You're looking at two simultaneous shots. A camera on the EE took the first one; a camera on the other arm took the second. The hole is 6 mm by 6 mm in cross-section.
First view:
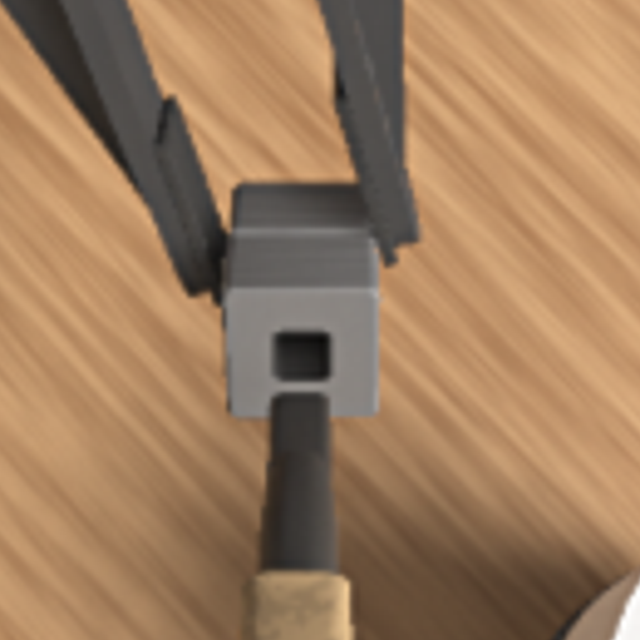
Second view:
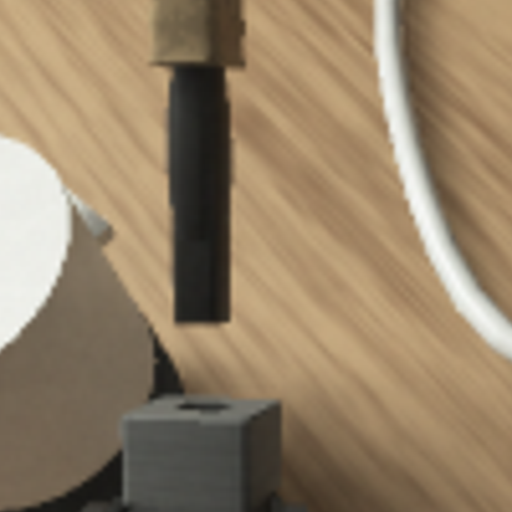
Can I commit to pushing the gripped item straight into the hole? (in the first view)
Yes. It's lined up and straight, so guide it straight in.
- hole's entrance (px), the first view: (301, 357)
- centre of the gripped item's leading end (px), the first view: (300, 416)
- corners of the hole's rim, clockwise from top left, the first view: (270, 332), (331, 331), (332, 381), (272, 382)
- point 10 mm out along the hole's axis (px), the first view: (300, 417)
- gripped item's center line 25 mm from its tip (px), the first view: (297, 598)
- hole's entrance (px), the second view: (203, 406)
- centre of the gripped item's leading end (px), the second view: (202, 322)
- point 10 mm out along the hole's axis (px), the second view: (202, 321)
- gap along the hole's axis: 9.9 mm
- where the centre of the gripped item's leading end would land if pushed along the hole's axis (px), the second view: (203, 406)
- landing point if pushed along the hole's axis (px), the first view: (301, 357)
